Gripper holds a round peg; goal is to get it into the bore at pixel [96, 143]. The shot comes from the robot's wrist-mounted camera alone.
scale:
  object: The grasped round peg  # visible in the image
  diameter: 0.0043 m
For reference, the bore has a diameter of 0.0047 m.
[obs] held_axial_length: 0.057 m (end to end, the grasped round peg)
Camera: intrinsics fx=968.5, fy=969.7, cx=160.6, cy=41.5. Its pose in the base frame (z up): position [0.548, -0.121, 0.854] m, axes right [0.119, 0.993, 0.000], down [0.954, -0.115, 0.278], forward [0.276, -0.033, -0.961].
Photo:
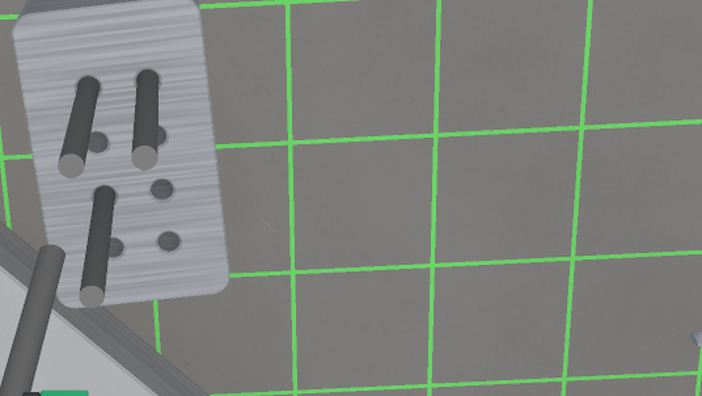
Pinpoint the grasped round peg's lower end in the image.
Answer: (52, 253)
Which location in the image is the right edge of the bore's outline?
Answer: (107, 145)
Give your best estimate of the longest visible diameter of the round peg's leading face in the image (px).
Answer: 27
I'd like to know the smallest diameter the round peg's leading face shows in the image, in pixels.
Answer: 18
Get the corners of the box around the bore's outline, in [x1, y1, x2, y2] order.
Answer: [85, 132, 108, 154]
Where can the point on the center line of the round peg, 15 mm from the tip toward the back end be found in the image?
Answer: (31, 330)
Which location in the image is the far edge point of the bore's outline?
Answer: (94, 153)
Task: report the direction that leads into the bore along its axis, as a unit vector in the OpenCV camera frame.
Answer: [0.00, -0.28, 0.96]
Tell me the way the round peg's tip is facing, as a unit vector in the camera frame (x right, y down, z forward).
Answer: [0.11, -0.58, 0.81]
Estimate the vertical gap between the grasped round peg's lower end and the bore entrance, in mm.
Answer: 44.2
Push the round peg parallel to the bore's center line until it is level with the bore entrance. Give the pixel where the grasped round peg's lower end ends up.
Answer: (75, 148)
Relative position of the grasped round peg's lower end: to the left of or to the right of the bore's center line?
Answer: Left
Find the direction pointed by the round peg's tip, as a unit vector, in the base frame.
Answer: [-0.32, 0.15, -0.94]
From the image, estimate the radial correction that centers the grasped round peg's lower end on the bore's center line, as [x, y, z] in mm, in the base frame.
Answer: [-0.5, 4.4, 0.0]
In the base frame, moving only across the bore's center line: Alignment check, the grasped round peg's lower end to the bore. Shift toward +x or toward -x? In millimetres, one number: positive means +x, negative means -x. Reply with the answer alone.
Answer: -0.5
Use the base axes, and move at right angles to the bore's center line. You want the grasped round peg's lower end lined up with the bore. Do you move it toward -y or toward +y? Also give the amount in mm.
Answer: 4.4 mm +y
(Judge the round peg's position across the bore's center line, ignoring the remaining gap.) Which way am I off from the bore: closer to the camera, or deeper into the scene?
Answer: Deeper into the scene.
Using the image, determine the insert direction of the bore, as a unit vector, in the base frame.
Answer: [0.00, 0.00, -1.00]
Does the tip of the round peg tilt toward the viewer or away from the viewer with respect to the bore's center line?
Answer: Toward
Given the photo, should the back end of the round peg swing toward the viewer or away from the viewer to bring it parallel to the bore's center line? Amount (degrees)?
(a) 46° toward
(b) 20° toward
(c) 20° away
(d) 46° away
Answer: b
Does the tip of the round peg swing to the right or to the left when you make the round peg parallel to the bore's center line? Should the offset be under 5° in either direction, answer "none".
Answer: none
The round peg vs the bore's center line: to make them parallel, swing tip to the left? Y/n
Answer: Yes
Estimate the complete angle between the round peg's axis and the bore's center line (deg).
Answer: 21
